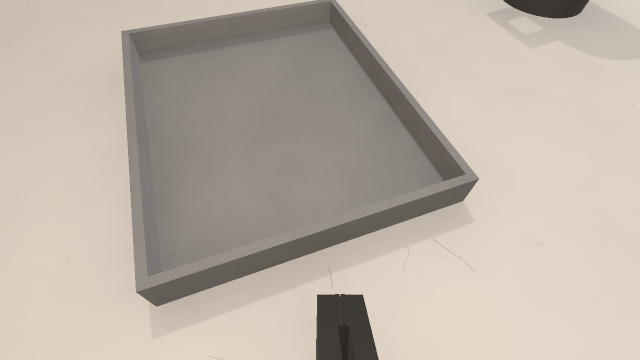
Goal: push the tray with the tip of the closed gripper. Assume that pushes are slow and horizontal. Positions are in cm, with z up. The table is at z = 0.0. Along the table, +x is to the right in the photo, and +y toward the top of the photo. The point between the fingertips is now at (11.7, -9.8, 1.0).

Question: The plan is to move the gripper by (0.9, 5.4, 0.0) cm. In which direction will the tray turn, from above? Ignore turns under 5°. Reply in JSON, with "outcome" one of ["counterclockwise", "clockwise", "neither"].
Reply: {"outcome": "counterclockwise"}
